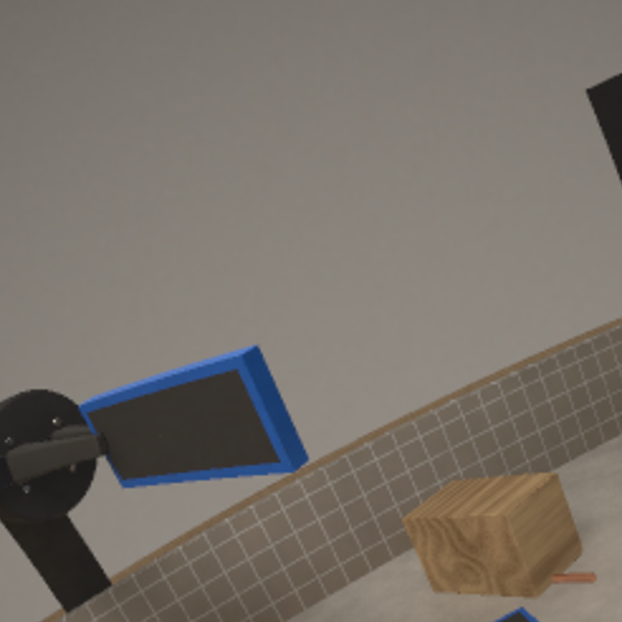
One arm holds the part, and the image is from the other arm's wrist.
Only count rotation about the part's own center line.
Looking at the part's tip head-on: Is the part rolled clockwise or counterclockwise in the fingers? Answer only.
Counterclockwise
